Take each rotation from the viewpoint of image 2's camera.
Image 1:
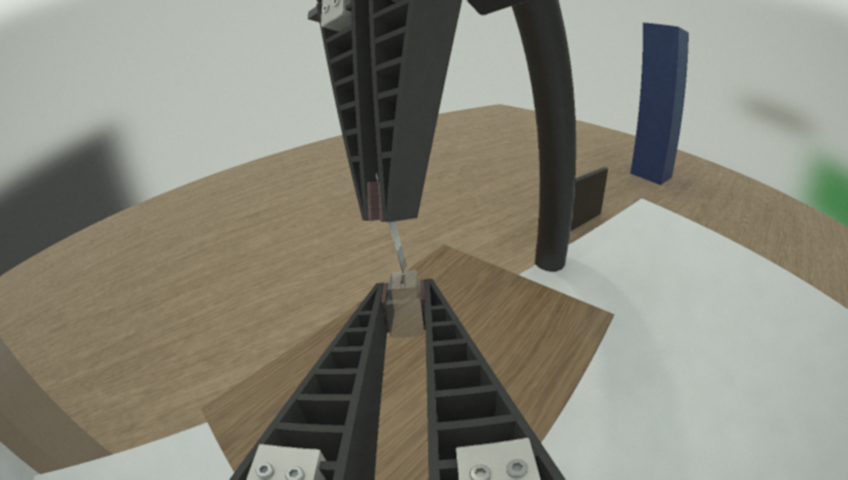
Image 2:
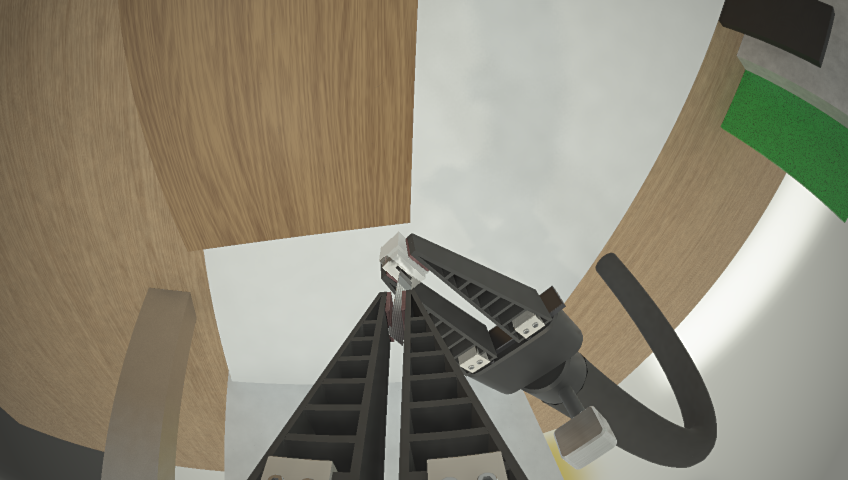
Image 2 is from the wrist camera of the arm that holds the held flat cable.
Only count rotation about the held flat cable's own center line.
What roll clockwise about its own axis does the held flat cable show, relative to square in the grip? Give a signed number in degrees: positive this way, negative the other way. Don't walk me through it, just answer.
-32

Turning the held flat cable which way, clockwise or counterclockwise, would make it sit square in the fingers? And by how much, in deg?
Clockwise, 32°
